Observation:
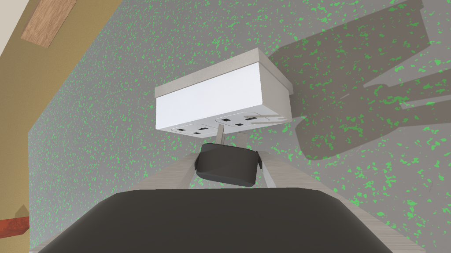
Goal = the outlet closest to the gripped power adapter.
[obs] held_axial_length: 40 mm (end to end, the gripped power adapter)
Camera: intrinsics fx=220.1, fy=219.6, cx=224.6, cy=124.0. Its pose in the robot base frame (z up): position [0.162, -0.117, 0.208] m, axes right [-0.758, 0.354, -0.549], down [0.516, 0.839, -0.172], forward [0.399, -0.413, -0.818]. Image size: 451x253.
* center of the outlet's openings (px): [243, 120]
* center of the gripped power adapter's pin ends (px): [233, 132]
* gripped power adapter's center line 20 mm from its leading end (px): [229, 155]
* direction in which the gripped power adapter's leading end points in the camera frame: [0.17, -0.93, 0.33]
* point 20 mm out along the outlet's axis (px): [244, 144]
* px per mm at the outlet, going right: 1.2
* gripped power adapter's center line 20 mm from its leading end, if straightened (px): [235, 156]
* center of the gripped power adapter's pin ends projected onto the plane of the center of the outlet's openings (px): [233, 120]

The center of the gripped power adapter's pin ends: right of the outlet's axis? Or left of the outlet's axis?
left

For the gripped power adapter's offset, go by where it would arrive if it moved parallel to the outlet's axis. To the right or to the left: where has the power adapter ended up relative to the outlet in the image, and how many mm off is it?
To the left, 8.3 mm

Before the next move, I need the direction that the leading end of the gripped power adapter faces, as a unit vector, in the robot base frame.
[-0.48, -0.85, -0.20]

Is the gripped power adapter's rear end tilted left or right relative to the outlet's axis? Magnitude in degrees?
12.4° left

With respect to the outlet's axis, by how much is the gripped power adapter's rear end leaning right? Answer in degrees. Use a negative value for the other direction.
-12.4

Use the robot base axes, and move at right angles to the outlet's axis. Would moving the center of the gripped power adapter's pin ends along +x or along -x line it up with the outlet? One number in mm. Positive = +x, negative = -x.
-5.7

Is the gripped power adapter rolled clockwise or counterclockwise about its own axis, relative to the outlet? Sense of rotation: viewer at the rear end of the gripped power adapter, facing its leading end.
clockwise

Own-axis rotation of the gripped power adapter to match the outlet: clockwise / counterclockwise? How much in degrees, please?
31.0° counterclockwise

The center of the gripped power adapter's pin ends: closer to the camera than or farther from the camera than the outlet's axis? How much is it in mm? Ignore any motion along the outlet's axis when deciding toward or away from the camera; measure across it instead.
Unclear from this view: somewhere between 10.0 mm closer and 4.0 mm farther. I'd look again from closer, or from another side.

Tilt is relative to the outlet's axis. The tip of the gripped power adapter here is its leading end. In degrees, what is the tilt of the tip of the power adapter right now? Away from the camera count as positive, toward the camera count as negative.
+6.6°

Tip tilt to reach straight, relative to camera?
6.6° toward the camera.
